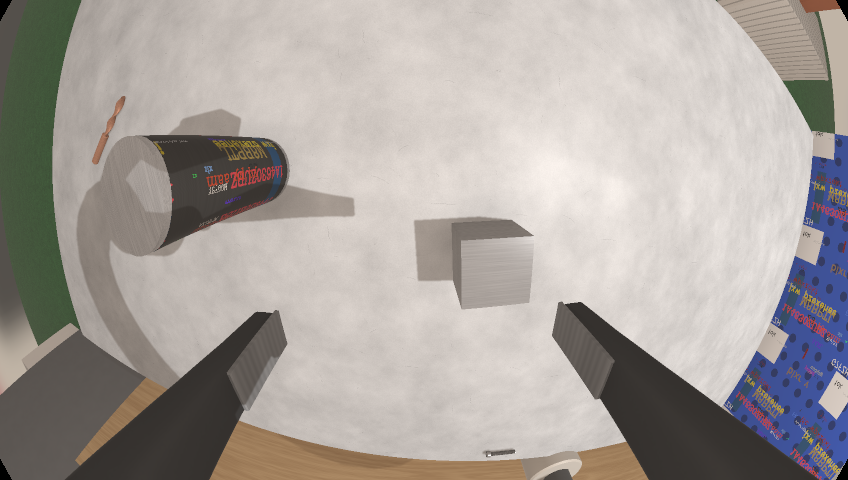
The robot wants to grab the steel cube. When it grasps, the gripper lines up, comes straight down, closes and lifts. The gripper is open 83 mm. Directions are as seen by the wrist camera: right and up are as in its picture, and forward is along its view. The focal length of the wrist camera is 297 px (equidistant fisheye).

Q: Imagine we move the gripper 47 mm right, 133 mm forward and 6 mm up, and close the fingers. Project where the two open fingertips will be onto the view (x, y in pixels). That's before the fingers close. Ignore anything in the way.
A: (429, 268) and (537, 263)

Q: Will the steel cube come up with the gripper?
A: Yes.
